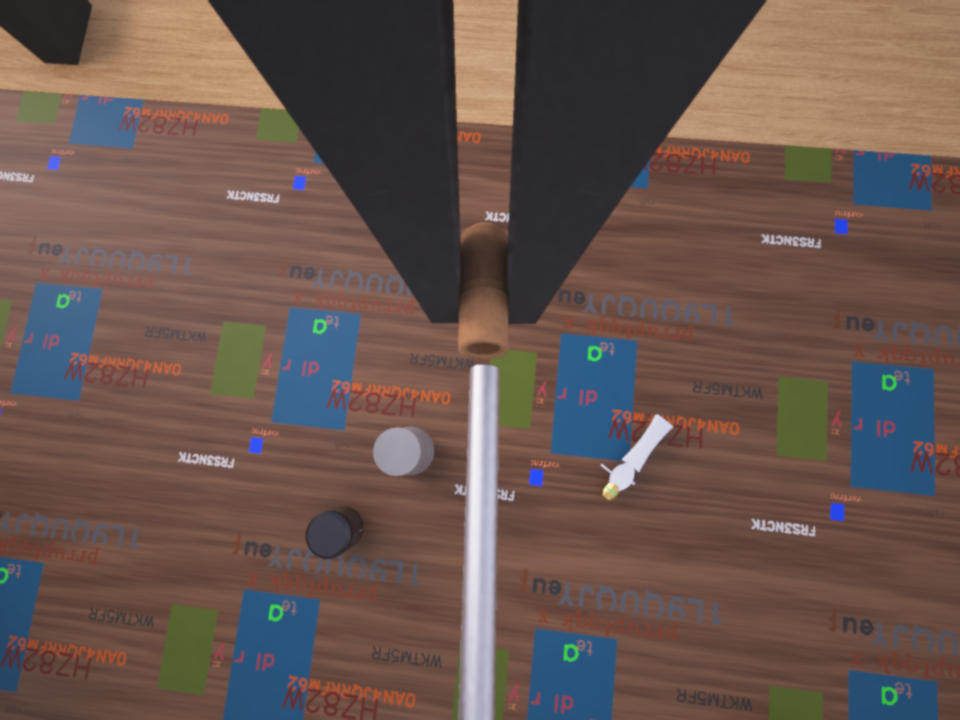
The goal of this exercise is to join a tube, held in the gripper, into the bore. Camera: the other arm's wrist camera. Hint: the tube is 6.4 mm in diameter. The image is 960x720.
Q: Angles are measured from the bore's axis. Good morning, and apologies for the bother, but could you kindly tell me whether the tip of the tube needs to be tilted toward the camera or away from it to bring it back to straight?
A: Away
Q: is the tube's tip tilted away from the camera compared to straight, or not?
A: no
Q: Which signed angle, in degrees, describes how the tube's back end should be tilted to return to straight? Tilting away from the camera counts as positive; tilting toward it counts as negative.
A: -2°
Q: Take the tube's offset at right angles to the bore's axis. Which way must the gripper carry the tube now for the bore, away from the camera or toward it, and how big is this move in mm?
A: Toward the camera, 2 mm.
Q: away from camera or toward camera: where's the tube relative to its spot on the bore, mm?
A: away from camera, 2 mm
